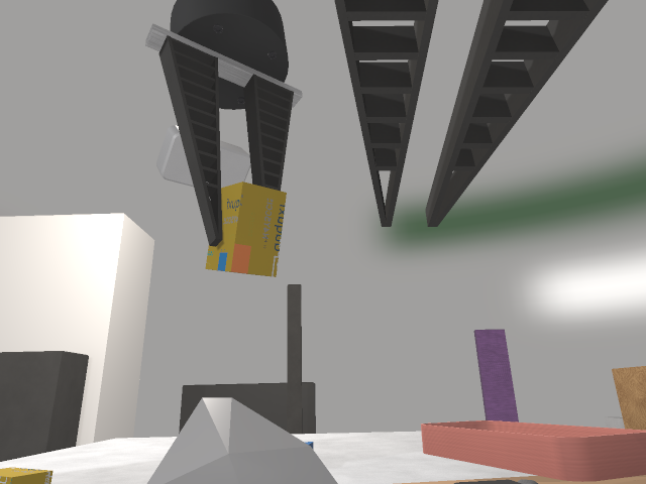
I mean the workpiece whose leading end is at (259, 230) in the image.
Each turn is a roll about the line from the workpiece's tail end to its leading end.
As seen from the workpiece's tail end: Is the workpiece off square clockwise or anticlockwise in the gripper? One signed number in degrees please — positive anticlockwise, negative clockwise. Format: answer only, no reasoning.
-2
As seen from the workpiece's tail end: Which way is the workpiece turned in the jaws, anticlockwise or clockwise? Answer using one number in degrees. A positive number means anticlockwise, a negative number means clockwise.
-2
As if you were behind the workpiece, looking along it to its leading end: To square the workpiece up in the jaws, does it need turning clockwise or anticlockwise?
Anticlockwise
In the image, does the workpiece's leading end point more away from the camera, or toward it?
Toward
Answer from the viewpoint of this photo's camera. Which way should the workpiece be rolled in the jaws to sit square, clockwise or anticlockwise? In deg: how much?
Clockwise, 2 deg
